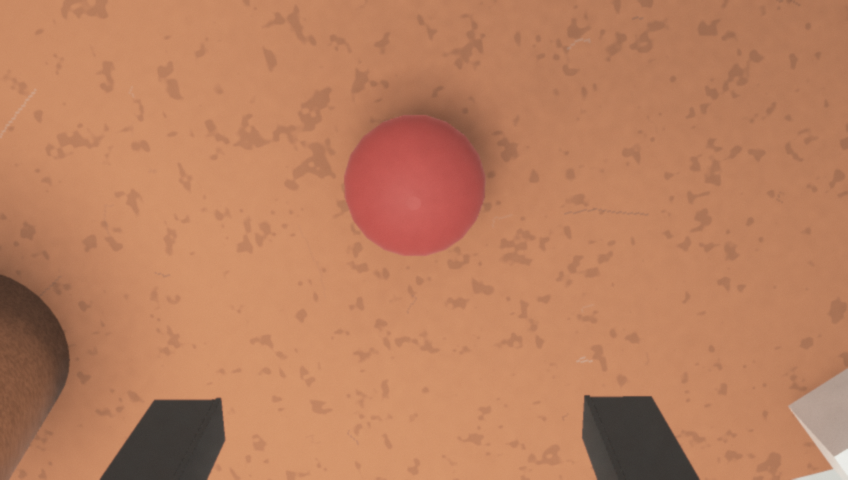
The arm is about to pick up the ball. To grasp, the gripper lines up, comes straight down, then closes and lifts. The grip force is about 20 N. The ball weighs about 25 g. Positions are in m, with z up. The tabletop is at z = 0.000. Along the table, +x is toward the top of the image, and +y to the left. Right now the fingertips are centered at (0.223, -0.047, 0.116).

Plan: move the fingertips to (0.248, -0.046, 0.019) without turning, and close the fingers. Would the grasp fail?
No.

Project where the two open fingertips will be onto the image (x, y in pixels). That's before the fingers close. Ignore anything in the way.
(290, 183) and (519, 181)

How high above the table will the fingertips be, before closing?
0.019 m
